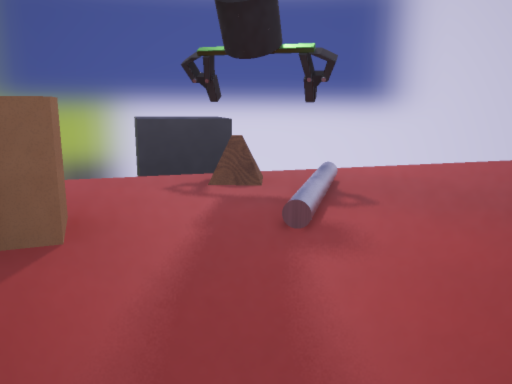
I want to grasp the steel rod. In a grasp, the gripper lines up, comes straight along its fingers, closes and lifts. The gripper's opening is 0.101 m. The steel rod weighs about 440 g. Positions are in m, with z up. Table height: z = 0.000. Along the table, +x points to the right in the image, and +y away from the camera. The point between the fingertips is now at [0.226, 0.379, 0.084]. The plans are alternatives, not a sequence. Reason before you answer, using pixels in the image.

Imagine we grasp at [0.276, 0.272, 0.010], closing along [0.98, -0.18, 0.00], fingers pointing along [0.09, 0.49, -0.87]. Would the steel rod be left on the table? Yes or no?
Open fingertips: [262, 180] and [375, 184]
Their height above the table: 0.010 m
Way in: clear.
The fingers overlap it by 0.014 m from their tips.
Width at the pads: 0.019 m
Once gripped, the pads press on it about 5° from head-on.
Weight: about 440 g
Center of mass: [316, 187]
The pads can hold that.
Answer: No

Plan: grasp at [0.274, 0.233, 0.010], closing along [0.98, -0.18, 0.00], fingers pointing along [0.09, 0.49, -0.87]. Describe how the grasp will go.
Open fingertips: [260, 188] and [385, 193]
Their height above the table: 0.010 m
Way in: clear.
The fingers overlap it by 0.014 m from their tips.
Width at the pads: 0.019 m
Once gripped, the pads press on it head-on.
Weight: about 440 g
Center of mass: [316, 187]
The pads can hold that.
Answer: It's held firmly, and lifts cleanly.
